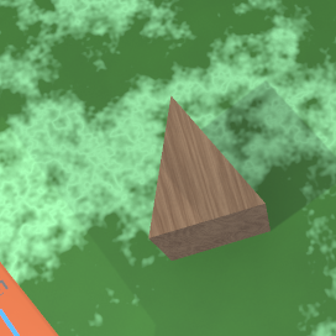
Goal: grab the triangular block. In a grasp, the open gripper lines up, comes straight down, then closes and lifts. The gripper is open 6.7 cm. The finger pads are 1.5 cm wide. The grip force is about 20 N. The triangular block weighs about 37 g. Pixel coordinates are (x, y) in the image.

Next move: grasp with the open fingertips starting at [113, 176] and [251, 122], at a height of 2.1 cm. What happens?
It's held firmly, and lifts cleanly.
